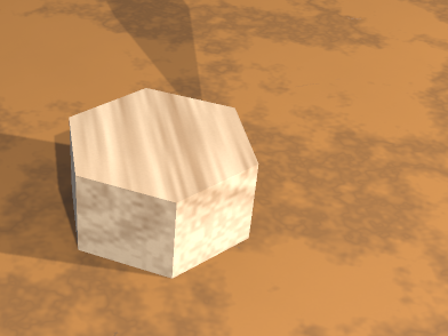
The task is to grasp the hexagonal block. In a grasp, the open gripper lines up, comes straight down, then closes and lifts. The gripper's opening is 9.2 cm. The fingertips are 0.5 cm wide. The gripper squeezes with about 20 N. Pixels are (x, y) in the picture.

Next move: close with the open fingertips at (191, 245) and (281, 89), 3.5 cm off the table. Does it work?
No.
